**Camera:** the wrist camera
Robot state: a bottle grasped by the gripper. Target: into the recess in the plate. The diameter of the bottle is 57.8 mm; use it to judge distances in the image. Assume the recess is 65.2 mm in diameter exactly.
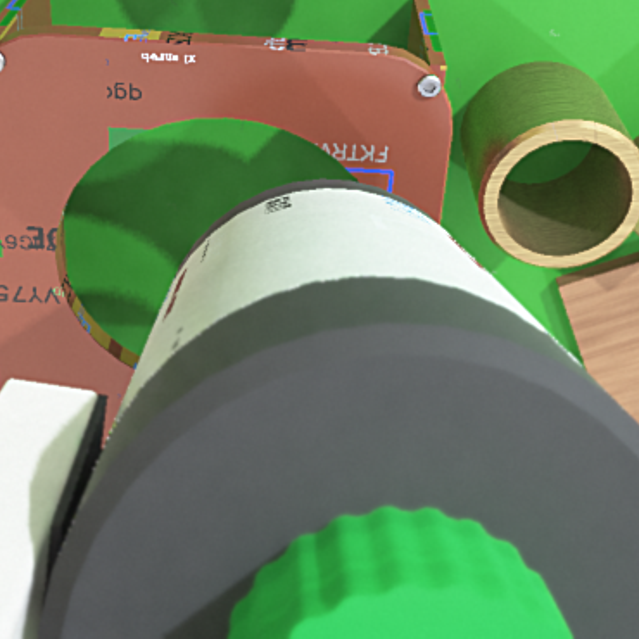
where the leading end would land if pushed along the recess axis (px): [323, 266]
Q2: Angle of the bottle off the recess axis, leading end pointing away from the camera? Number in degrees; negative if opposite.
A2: 23
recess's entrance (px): [223, 265]
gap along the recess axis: 22.0 mm
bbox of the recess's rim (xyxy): [56, 118, 387, 392]
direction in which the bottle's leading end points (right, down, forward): [-0.10, -0.07, 0.99]
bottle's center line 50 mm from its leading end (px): [346, 444]
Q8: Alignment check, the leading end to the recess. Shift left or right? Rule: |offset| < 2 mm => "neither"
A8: left
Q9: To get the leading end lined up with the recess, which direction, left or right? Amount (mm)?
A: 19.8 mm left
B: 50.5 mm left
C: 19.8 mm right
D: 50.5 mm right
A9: A
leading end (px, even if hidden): [324, 337]
